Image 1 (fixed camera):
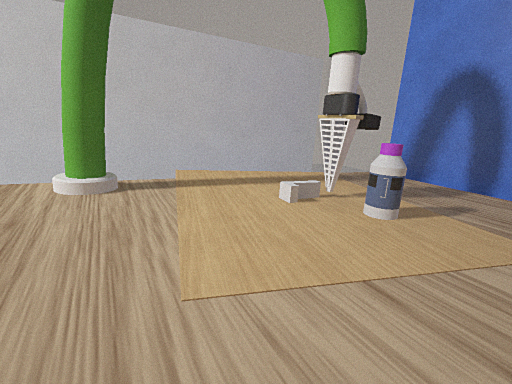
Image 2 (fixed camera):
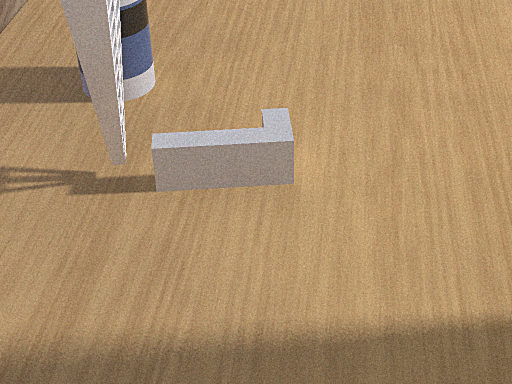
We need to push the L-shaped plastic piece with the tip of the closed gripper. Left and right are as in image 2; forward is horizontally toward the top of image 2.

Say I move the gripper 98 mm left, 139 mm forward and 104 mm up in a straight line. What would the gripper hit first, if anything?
Nothing
